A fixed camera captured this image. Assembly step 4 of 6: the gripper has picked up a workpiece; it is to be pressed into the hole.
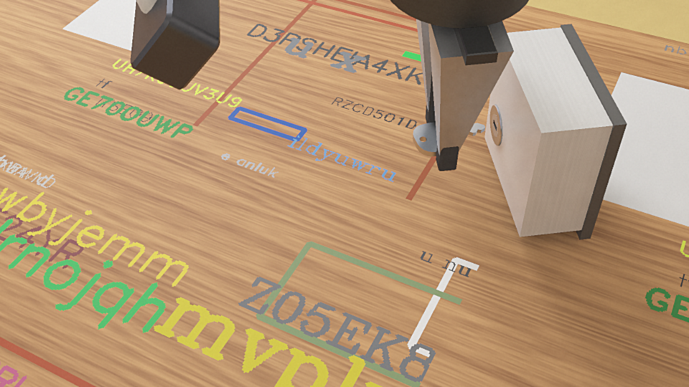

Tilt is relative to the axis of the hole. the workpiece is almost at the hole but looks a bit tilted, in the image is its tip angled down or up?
its tip is angled up.
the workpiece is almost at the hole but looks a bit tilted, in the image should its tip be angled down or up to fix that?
its tip should be angled down.
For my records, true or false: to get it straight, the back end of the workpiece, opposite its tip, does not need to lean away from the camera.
False
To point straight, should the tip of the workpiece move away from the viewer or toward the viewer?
toward
